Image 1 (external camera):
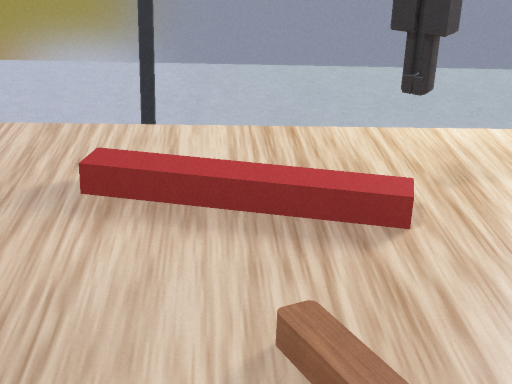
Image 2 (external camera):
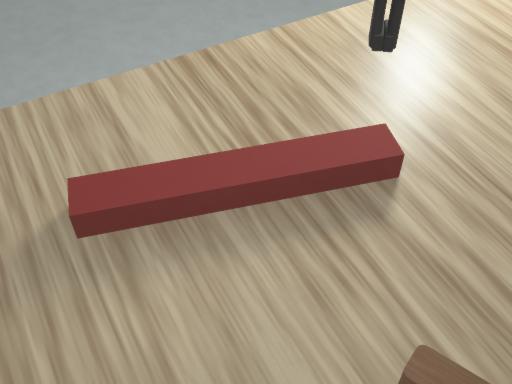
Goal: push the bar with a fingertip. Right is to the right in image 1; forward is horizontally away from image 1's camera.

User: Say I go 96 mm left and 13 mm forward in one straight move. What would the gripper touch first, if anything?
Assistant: Nothing
